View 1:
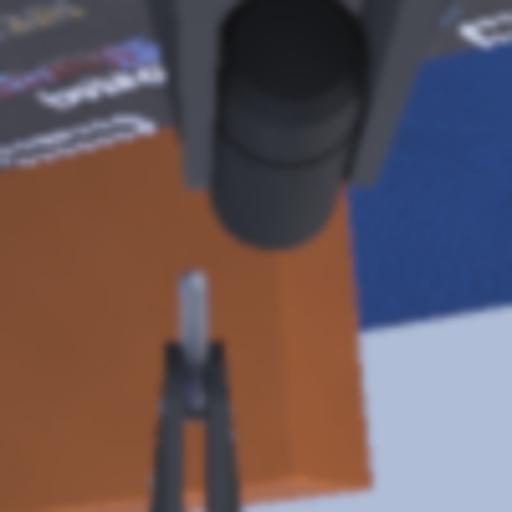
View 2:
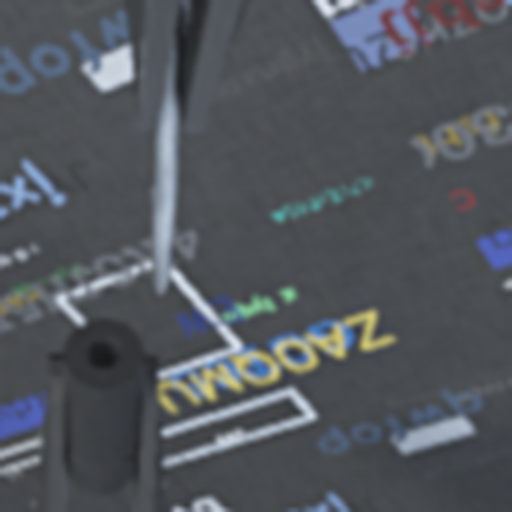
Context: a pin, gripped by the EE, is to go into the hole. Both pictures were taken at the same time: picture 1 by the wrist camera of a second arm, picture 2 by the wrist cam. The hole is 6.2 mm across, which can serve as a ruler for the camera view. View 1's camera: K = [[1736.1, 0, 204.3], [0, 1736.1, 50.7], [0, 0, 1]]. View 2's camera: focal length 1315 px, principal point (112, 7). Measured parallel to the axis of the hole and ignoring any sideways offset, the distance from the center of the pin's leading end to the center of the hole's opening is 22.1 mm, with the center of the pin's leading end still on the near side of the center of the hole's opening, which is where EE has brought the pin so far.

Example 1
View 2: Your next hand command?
Move the pin 0.92 cm left and 0.24 cm away from the camera. Then slide it straight in.
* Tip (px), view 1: (192, 271)
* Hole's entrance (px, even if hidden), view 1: (273, 189)
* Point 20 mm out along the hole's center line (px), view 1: (265, 243)
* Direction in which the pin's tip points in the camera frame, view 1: [0.00, -0.40, -0.92]
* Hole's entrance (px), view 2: (104, 352)
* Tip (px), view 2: (159, 293)
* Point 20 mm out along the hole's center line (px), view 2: (105, 286)
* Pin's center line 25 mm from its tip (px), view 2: (164, 196)
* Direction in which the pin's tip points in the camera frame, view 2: [-0.01, 0.75, 0.67]
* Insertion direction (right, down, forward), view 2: [-0.02, 0.74, 0.67]
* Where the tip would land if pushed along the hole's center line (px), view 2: (154, 367)
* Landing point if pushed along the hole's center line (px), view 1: (193, 214)
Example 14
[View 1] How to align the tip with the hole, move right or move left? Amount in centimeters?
0.88 cm right
